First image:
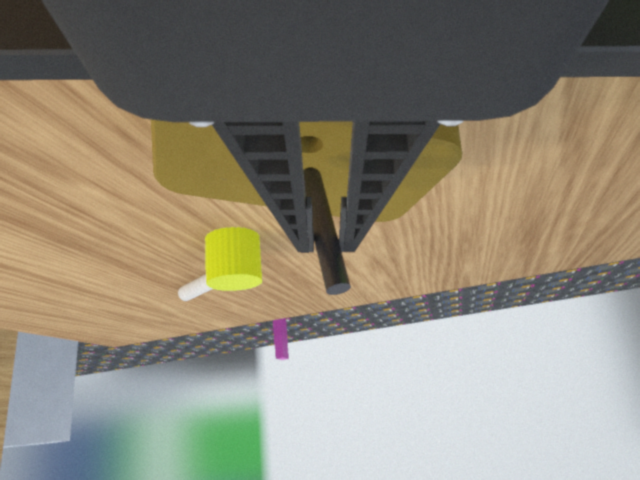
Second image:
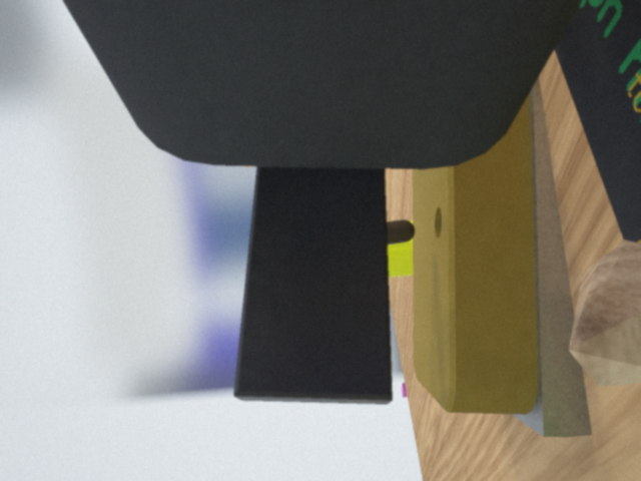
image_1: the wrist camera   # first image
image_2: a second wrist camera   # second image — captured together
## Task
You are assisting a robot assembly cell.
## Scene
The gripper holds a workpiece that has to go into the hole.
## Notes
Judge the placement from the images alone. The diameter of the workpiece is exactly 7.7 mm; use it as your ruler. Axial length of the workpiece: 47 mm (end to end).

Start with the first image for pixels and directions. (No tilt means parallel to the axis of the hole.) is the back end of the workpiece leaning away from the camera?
no

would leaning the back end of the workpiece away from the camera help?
yes

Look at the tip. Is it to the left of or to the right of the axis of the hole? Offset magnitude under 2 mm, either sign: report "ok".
ok

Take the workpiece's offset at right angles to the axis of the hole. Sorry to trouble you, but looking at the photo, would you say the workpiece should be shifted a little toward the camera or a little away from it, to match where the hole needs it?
toward

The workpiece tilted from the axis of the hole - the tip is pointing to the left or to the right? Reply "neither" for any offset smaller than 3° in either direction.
left

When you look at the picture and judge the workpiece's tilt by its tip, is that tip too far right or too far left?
The tip is too far left.
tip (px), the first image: (308, 169)
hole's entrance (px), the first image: (308, 144)
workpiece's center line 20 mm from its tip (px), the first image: (320, 215)
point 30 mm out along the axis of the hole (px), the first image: (307, 222)
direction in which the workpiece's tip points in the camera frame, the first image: [-0.21, -0.85, 0.49]
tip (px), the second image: (414, 229)
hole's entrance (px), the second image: (438, 222)
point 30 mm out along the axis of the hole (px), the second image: (344, 221)
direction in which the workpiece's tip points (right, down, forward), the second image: [0.98, -0.13, 0.16]
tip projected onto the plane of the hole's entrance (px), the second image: (434, 230)
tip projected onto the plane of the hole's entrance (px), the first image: (308, 153)
